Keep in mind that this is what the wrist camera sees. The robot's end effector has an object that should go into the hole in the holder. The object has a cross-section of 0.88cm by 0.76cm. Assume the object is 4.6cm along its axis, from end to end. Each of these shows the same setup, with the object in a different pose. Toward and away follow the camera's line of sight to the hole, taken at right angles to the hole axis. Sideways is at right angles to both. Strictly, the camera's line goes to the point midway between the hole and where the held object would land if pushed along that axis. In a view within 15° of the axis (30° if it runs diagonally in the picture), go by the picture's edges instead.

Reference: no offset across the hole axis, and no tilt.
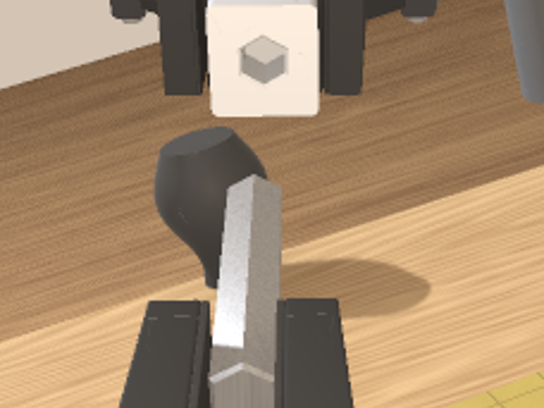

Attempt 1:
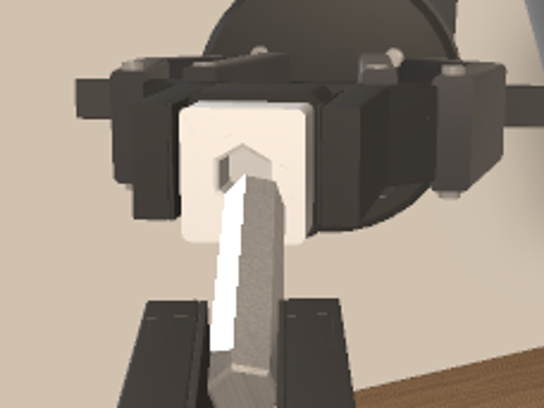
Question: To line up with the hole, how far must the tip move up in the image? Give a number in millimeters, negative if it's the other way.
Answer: 0.9
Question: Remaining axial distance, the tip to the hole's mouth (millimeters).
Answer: Unclear when looking along the axis: probably 5 to 25 mm. A look from the side would help.

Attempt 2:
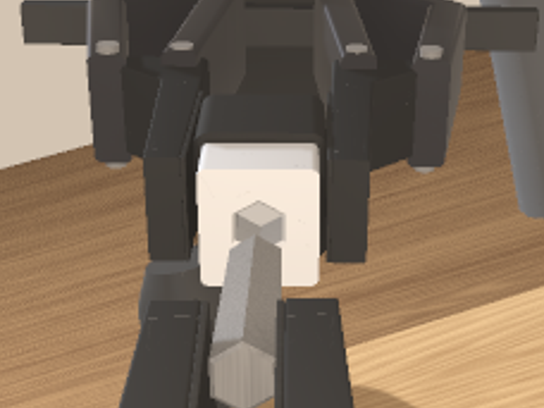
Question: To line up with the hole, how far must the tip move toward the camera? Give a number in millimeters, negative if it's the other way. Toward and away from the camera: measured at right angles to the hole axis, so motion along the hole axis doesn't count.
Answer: -4.1
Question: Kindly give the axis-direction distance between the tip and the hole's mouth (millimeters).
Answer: 19.6 mm

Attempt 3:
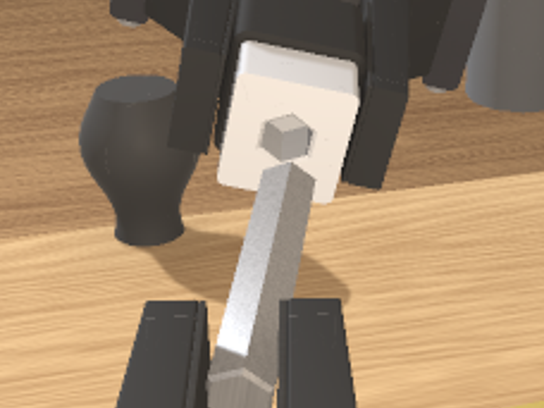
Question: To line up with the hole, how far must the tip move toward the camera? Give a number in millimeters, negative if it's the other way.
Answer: -7.2
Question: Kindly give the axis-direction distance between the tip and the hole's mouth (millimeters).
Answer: 24.8 mm

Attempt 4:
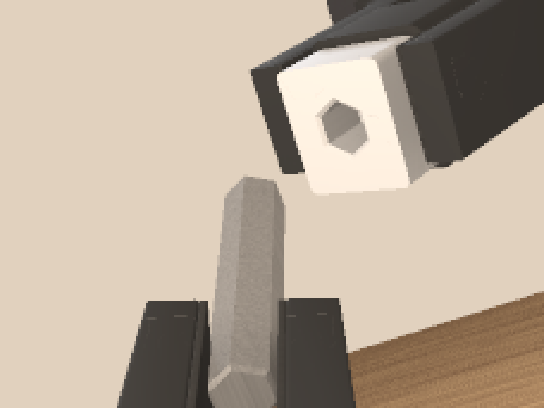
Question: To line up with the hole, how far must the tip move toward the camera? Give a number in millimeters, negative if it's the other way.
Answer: 0.6
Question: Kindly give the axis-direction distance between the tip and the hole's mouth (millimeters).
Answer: 24.3 mm

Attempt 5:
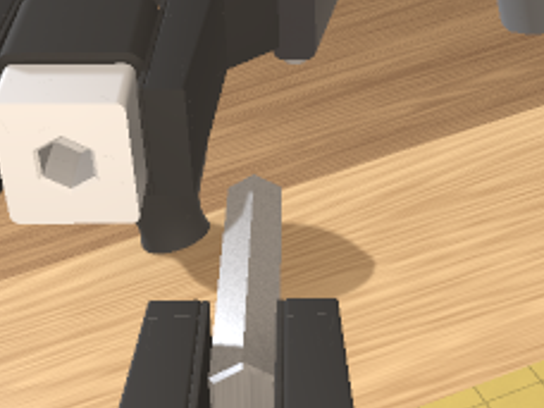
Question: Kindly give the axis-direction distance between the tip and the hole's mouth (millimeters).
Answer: 7.2 mm

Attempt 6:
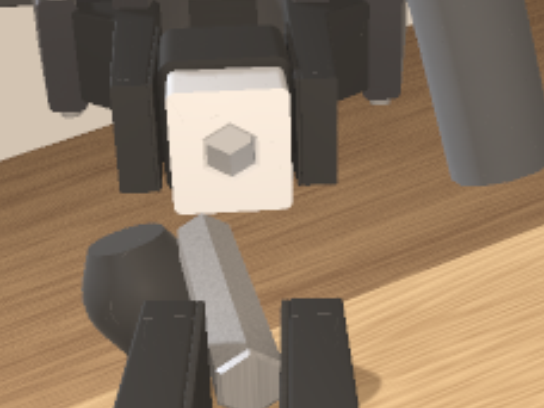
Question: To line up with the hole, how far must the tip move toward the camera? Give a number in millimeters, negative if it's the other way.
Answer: 3.2
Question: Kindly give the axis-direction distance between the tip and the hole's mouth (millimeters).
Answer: 25.3 mm
